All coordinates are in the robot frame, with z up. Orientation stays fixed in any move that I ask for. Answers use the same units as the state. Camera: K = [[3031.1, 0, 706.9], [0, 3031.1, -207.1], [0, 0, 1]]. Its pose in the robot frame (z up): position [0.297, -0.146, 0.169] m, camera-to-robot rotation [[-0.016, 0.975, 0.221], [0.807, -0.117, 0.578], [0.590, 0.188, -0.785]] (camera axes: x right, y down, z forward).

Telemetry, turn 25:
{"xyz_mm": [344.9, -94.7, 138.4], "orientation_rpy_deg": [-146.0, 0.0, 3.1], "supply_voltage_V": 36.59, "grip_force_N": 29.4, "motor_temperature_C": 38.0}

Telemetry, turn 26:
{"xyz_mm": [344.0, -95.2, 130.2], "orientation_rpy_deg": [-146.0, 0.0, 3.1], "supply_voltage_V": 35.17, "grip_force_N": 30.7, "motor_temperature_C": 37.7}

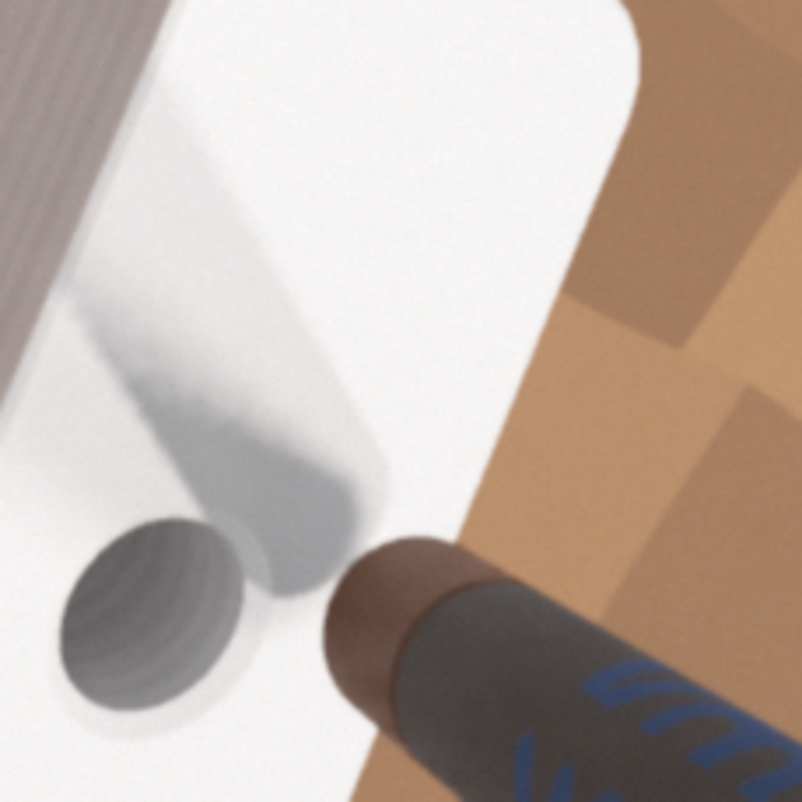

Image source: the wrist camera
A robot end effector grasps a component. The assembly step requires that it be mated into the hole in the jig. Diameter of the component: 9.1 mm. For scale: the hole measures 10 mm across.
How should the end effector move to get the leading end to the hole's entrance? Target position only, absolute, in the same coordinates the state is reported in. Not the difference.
[344.4, -104.4, 122.7]
